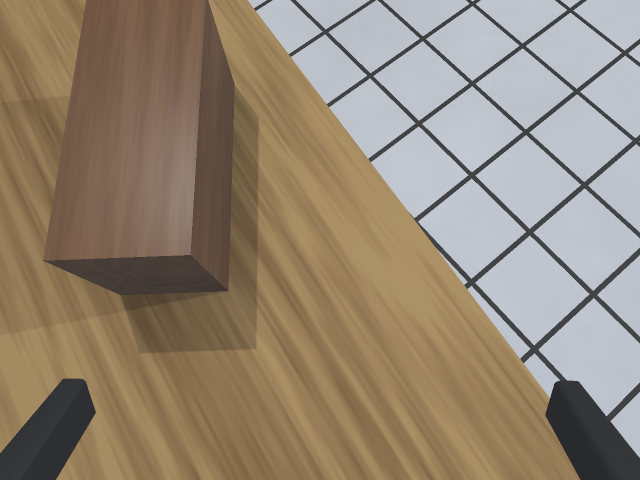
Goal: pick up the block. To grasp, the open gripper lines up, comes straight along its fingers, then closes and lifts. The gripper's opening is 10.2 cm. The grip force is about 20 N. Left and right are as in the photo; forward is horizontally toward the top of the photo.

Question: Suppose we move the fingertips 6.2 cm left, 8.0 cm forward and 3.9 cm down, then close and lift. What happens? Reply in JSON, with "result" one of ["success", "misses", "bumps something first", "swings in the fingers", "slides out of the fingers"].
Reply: {"result": "success"}

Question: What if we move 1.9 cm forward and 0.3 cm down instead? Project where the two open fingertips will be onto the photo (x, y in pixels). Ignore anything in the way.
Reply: [110, 315] and [530, 315]
